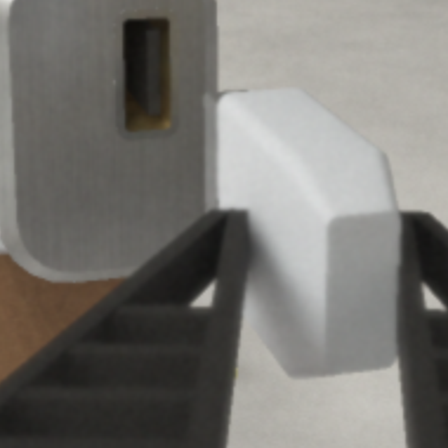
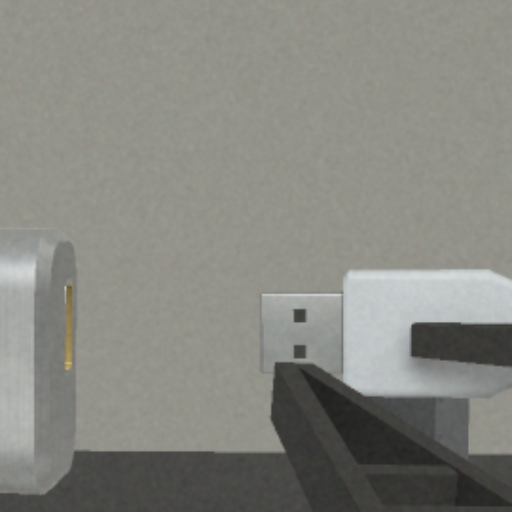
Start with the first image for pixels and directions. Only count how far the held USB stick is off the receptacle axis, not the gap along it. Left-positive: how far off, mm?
-1.1 mm

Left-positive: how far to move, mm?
1.1 mm
